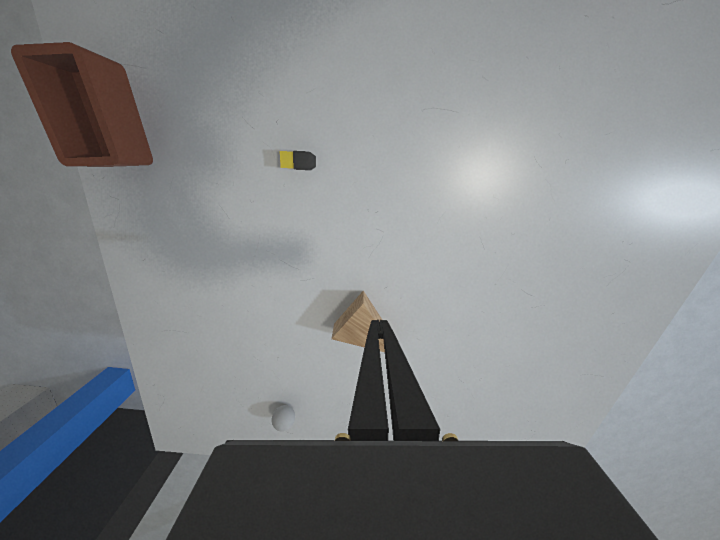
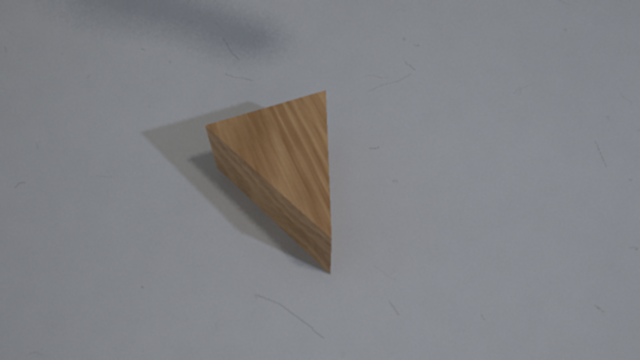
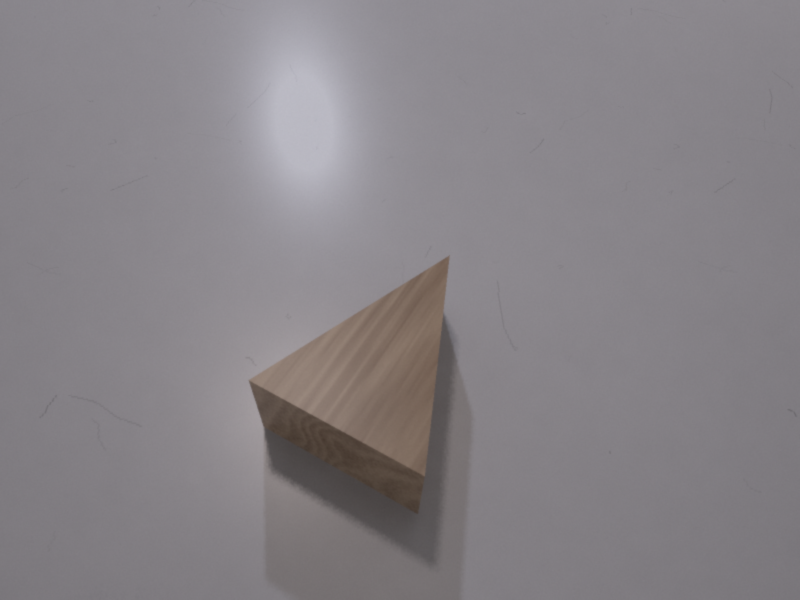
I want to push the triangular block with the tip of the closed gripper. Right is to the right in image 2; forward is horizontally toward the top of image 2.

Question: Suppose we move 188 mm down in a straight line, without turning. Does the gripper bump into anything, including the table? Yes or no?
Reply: Yes
